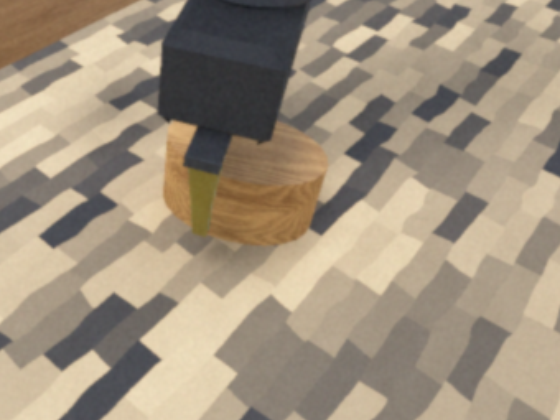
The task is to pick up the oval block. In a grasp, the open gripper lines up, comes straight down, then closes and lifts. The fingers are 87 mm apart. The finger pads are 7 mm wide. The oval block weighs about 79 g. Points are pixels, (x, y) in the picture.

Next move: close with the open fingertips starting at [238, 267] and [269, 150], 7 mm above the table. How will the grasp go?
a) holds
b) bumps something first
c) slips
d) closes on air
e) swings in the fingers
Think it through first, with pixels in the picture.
Way in: clear.
The fingers overlap it by 36 mm from their tips.
Width at the pads: 48 mm
Once gripped, the pads press on it about 5° from head-on.
Weight: about 79 g
Center of mass: [240, 176], 10 mm horizontally from the middle of where it's gripped
The pads can hold that.
Answer: a
